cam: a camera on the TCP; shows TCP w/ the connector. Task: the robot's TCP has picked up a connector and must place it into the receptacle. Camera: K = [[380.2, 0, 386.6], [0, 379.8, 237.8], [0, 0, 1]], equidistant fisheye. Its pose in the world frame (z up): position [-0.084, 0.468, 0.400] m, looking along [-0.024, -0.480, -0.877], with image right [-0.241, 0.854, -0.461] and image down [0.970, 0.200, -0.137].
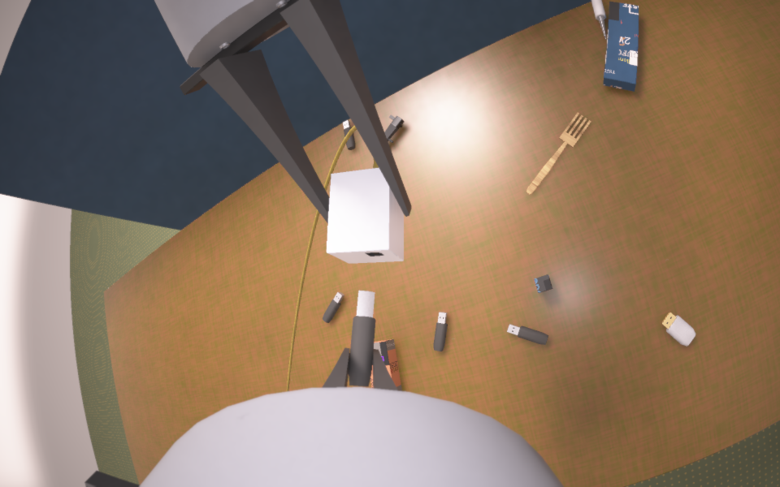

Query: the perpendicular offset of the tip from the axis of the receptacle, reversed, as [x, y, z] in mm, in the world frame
[-0.8, 2.9, -1.8]

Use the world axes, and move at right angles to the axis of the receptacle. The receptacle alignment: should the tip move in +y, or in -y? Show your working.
Move right ≈ 3.5 mm, along [-0.22, 0.84, -0.50]
Move away from the camera ≈ 0.0 mm, along [0.23, -0.45, -0.86]
y: 3.5 × 0.84 + 0.0 × -0.45 = 2.9 mm
Final answer: +y

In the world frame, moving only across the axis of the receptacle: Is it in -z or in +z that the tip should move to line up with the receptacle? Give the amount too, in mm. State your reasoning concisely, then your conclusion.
Move right ≈ 3.5 mm, along [-0.22, 0.84, -0.50]
Move away from the camera ≈ 0.0 mm, along [0.23, -0.45, -0.86]
z: 3.5 × -0.5 + 0.0 × -0.86 = -1.8 mm
Final answer: -z, 1.8 mm

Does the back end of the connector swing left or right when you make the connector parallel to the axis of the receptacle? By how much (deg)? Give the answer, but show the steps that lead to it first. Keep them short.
Tip at (366, 293)
30 mm back along its center line: (361, 358)
If it were straight, that would be at (365, 358)
The difference has a component of 4.3 px left
At about 2.25 px/mm, that's 4.3 / 2.25 = 1.9 mm
Its back end leans asin(1.9 / 30) = 4° that way, so its tip points right
Final answer: right, 4 deg

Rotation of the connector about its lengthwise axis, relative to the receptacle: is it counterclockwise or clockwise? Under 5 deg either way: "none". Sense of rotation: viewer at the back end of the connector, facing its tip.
clockwise

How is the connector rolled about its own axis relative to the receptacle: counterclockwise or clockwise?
clockwise

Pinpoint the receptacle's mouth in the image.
(375, 254)

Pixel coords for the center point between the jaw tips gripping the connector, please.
(361, 356)

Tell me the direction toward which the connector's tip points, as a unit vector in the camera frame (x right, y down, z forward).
[0.07, -0.92, 0.39]

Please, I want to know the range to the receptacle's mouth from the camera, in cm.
17.8 cm

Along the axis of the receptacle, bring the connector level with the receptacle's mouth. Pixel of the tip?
(367, 254)
